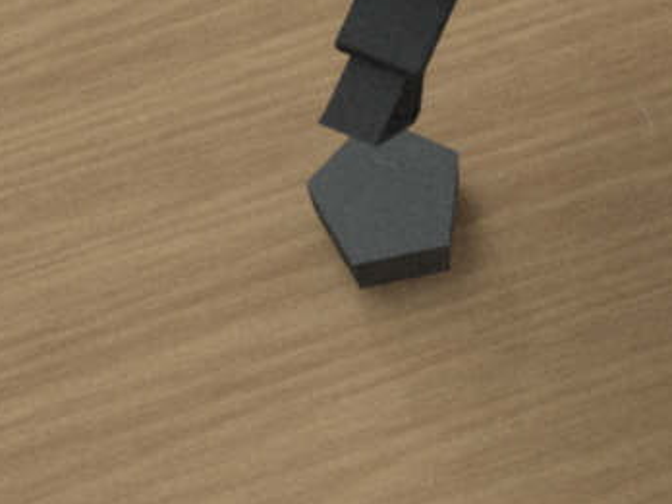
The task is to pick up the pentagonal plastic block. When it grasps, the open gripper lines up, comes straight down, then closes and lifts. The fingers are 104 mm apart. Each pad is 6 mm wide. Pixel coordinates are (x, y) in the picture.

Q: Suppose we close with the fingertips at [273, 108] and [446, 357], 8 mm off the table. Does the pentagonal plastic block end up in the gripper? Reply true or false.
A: true
